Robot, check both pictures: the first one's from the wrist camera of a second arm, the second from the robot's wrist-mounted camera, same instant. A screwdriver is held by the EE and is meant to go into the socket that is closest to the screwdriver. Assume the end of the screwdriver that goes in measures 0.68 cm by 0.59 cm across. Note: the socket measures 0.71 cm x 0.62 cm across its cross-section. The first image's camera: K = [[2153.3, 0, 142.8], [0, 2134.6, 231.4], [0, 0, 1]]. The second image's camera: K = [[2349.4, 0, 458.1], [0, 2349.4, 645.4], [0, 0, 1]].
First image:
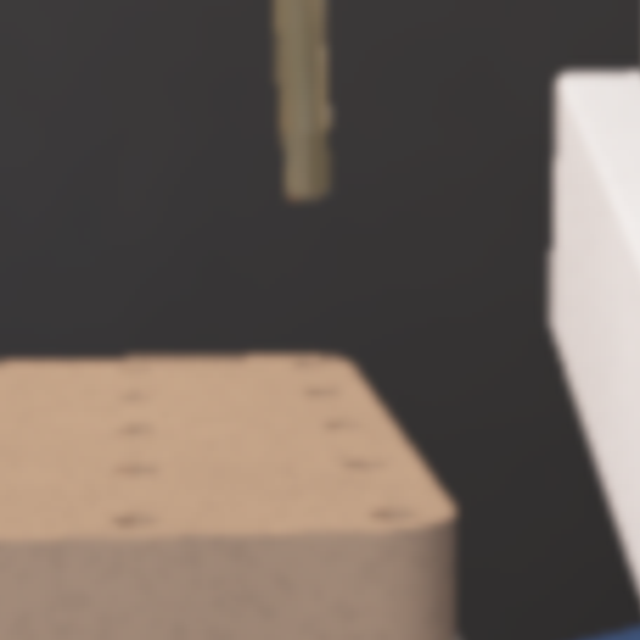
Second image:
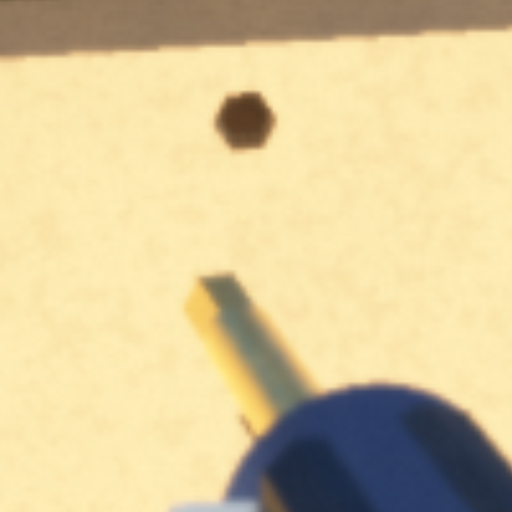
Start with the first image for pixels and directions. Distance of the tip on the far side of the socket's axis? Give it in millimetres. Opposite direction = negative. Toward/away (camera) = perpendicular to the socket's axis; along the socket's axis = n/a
3.6
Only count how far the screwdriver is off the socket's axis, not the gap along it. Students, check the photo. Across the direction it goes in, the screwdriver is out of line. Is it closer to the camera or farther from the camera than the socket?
Farther
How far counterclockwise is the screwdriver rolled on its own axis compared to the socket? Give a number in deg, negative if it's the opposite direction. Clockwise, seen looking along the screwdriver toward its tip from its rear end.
1
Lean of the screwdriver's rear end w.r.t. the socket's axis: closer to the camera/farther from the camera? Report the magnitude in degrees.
Closer, 12°
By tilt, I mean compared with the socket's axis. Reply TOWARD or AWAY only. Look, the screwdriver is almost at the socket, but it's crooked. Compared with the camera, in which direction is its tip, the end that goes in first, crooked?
AWAY
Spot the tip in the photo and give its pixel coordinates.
x=308, y=193
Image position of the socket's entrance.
x=365, y=464
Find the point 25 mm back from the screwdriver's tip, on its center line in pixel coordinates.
x=299, y=28
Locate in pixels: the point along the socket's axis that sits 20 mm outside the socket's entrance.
x=363, y=331
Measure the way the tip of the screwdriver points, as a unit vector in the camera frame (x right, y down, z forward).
[0.07, 0.96, 0.28]
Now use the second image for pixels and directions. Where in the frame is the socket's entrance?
x=245, y=121
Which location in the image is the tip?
x=216, y=302
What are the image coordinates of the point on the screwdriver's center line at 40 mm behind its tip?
x=326, y=466
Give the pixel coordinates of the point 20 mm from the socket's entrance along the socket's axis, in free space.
x=250, y=168
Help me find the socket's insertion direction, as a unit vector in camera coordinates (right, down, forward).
[-0.11, -0.43, 0.89]
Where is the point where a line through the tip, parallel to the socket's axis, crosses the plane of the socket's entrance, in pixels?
x=211, y=191
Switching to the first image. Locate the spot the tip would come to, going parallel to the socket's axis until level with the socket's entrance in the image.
x=312, y=460
